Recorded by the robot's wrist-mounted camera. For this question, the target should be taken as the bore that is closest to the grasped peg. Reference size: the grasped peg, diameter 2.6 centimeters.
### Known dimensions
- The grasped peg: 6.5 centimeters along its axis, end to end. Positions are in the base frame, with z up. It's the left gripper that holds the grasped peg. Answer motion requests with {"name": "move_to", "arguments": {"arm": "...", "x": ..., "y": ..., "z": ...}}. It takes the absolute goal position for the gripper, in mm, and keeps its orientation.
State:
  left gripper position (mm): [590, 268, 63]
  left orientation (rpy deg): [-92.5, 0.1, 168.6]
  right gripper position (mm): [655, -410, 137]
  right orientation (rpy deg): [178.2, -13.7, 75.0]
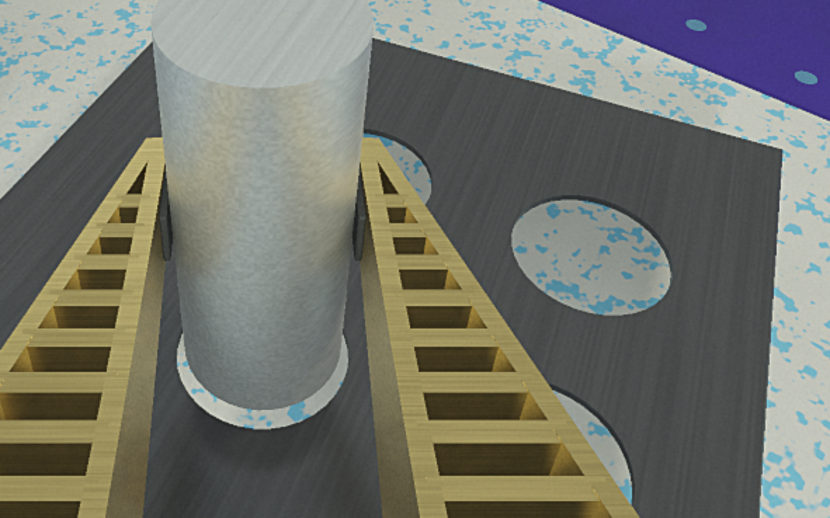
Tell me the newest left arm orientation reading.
[-92.5, 0.1, 168.6]

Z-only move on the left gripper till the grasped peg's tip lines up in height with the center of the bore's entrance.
{"name": "move_to", "arguments": {"arm": "left", "x": 590, "y": 268, "z": 53}}
